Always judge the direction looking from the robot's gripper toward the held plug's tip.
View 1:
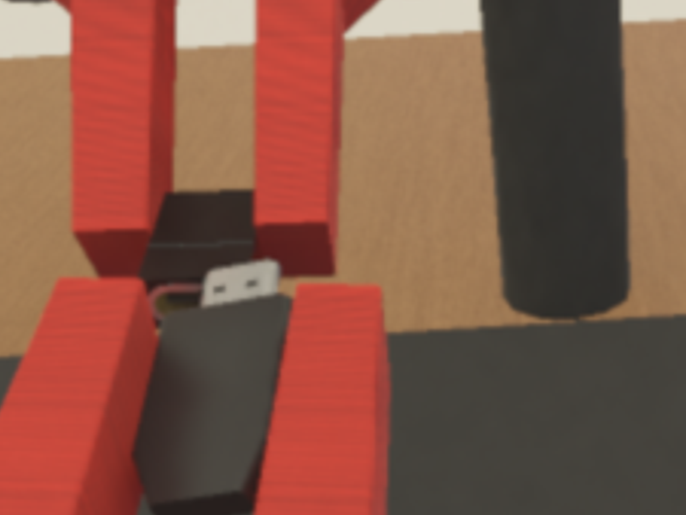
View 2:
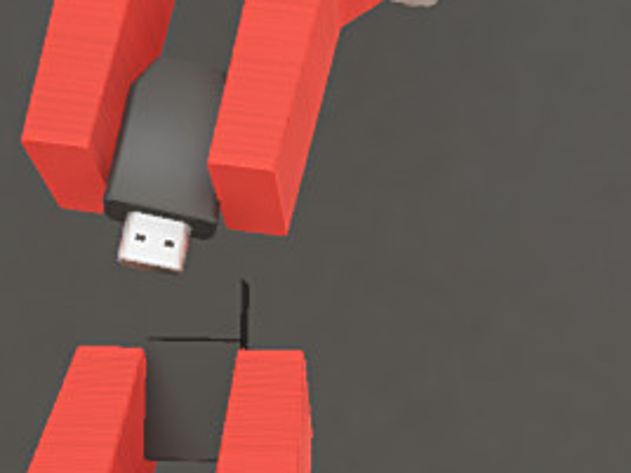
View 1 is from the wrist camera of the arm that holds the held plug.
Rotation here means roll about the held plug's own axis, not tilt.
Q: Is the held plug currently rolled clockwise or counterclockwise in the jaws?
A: Counterclockwise

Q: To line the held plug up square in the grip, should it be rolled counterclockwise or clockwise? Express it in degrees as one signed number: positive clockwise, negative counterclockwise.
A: +14
